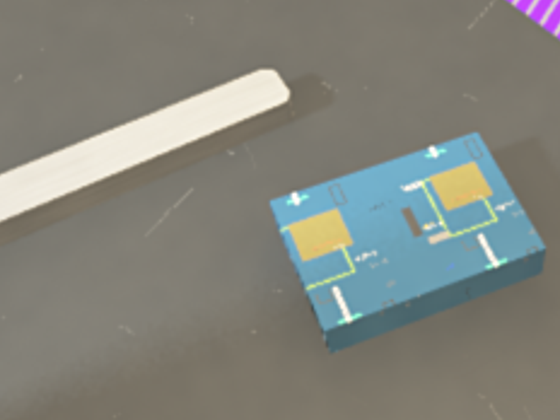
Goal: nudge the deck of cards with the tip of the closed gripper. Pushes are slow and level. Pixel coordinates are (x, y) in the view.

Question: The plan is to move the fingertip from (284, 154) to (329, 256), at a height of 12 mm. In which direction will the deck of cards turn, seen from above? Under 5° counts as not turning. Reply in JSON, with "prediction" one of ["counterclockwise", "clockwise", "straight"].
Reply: {"prediction": "counterclockwise"}
